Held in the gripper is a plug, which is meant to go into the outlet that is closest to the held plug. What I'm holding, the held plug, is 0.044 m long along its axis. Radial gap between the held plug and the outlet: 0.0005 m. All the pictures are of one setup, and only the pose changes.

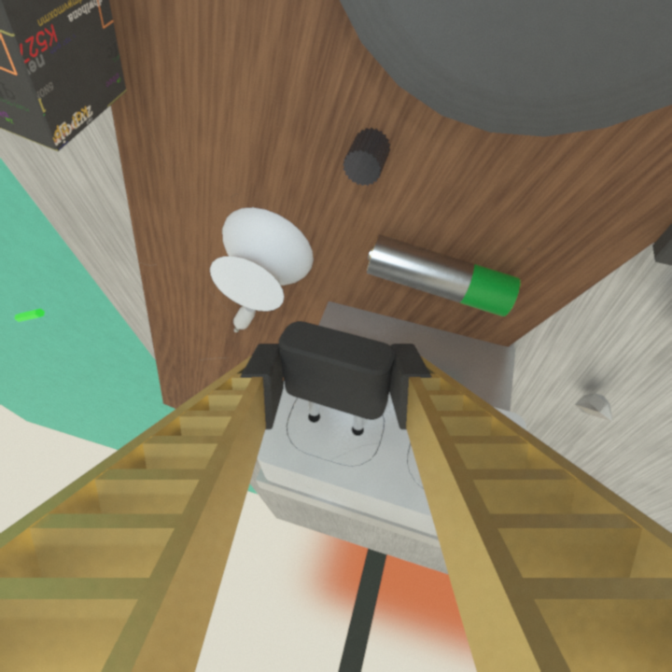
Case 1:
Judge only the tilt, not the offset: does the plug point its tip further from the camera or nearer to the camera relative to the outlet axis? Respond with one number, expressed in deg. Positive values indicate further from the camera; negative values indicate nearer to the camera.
-10.8
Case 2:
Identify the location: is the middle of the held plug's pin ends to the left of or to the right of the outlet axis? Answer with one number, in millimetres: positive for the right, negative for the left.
0.0
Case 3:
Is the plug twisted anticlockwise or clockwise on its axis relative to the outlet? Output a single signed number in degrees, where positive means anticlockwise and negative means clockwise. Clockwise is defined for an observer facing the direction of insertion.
-3.4
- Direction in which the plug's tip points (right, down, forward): [0.00, 0.70, 0.71]

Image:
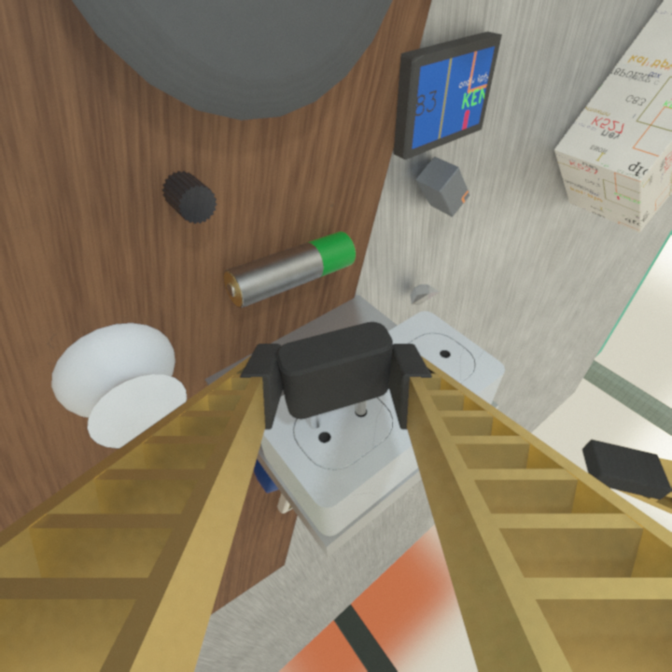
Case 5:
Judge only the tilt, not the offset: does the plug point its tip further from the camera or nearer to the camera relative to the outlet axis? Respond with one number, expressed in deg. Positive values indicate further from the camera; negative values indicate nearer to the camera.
0.5
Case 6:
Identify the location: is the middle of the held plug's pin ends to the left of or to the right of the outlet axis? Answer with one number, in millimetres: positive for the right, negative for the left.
-1.8
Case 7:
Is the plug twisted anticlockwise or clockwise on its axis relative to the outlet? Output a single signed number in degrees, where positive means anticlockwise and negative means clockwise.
-19.8
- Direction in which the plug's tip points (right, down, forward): [0.03, 0.69, 0.73]

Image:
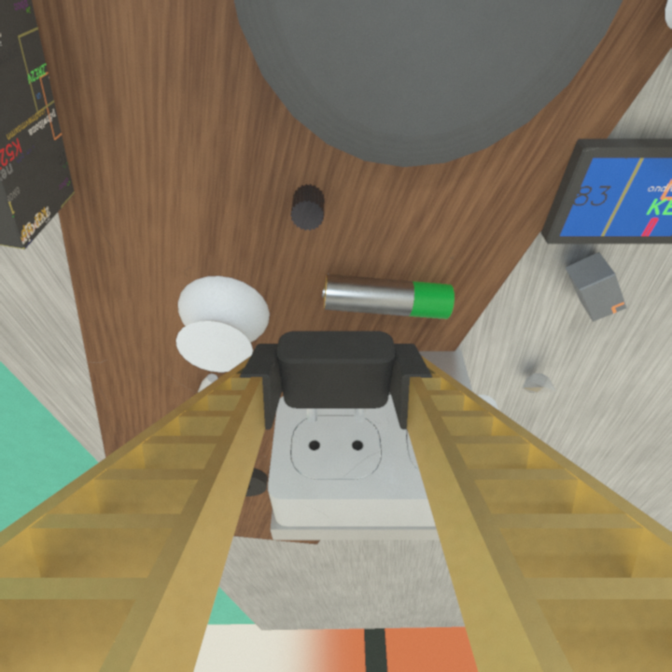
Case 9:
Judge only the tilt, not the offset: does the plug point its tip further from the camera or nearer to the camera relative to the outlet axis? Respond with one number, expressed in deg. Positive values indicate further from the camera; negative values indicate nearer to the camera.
0.0
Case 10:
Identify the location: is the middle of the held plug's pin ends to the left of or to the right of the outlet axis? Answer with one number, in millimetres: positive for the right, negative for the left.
0.0
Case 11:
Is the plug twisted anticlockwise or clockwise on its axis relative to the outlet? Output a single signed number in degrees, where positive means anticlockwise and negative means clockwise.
0.0
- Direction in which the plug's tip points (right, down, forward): [0.00, 0.70, 0.71]

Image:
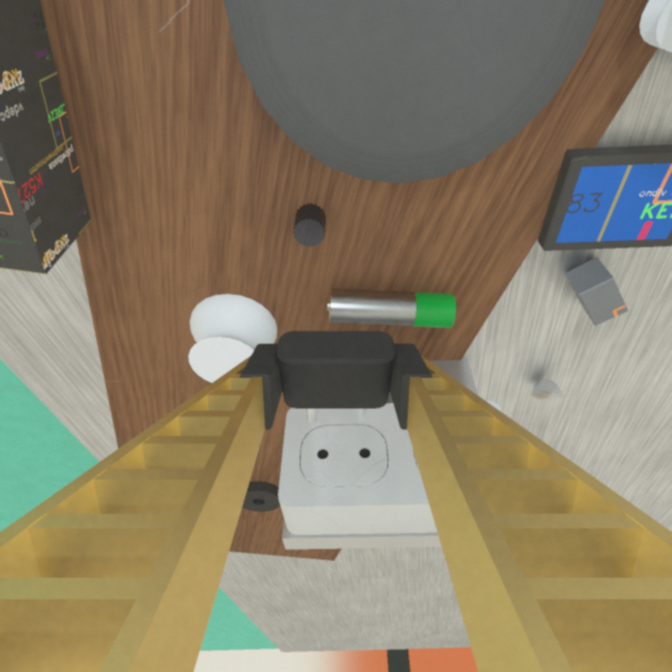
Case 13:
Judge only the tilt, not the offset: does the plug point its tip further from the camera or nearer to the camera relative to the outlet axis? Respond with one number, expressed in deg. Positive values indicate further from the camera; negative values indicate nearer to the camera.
2.4
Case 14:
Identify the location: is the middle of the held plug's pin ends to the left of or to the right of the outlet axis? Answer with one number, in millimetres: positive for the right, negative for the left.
-2.3
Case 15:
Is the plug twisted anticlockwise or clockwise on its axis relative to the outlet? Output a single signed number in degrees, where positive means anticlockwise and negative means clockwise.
0.0
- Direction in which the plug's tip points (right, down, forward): [0.00, 0.70, 0.71]

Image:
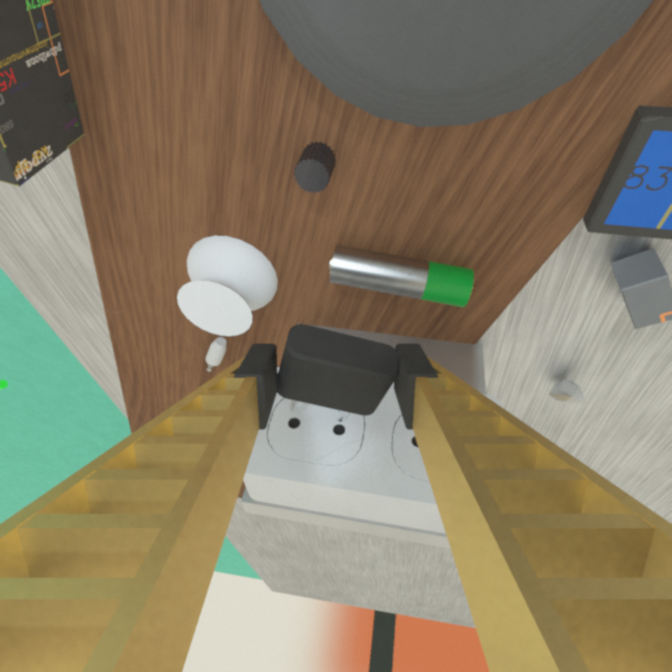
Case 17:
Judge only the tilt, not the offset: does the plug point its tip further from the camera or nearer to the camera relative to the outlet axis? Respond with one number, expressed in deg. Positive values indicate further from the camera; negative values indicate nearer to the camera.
3.9
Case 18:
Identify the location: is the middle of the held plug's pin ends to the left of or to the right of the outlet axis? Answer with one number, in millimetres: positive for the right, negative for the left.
0.8
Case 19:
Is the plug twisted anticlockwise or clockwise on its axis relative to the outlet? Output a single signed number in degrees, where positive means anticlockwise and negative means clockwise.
4.2
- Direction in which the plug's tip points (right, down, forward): [-0.25, 0.61, 0.75]

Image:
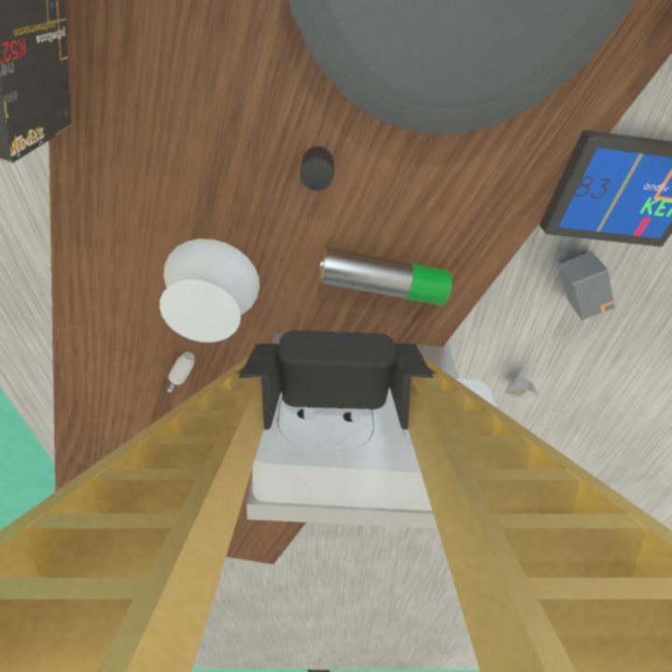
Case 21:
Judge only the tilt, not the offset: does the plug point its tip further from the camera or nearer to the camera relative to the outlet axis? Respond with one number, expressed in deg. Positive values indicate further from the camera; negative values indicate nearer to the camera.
7.1
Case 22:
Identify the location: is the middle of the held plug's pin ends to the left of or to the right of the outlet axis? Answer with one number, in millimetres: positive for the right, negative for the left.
2.6
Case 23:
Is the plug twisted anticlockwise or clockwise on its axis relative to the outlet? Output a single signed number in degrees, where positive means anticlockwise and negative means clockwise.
0.0
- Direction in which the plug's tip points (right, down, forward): [-0.05, 0.67, 0.74]

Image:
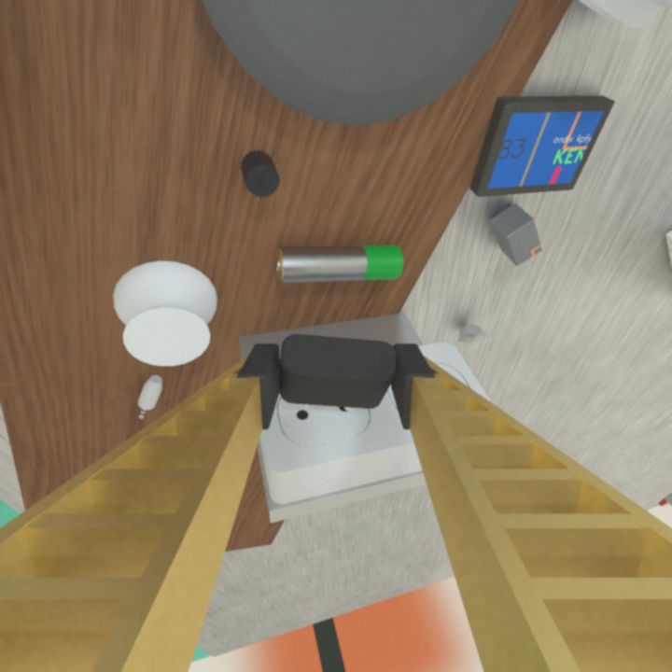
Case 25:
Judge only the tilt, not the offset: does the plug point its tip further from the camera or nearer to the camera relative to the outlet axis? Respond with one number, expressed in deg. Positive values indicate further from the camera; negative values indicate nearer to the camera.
14.1
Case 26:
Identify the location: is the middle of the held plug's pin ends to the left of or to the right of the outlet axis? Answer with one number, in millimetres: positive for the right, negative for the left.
1.1
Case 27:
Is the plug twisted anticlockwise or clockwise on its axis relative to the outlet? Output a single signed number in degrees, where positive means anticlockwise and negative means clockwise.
-15.9
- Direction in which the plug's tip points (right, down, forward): [-0.12, 0.51, 0.85]

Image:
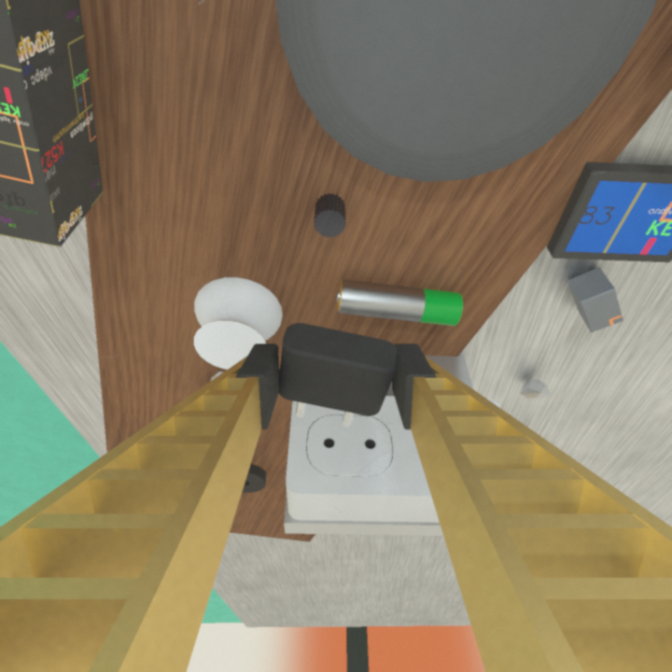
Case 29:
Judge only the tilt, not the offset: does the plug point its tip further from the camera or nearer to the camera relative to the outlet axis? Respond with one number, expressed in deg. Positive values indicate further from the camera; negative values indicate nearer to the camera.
-0.6
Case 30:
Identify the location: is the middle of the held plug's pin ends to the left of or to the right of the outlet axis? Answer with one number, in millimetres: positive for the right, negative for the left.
-12.0
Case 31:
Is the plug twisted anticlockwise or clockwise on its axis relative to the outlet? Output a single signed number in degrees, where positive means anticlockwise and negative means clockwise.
-7.5
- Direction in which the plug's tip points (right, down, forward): [-0.16, 0.69, 0.70]
